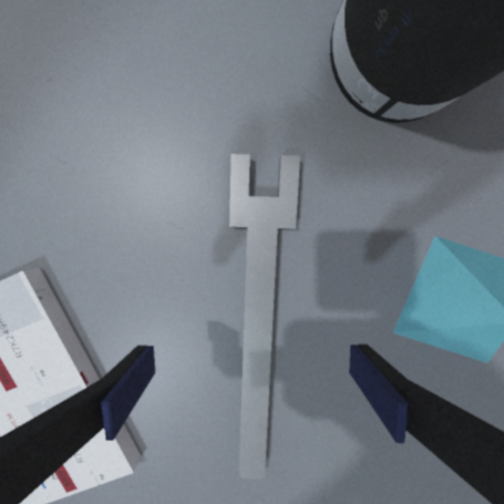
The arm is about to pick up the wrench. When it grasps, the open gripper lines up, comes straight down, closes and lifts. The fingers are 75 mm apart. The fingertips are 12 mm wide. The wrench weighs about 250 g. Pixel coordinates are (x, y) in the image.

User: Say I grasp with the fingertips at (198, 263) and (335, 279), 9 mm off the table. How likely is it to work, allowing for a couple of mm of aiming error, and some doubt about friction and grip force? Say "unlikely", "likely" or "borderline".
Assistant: borderline
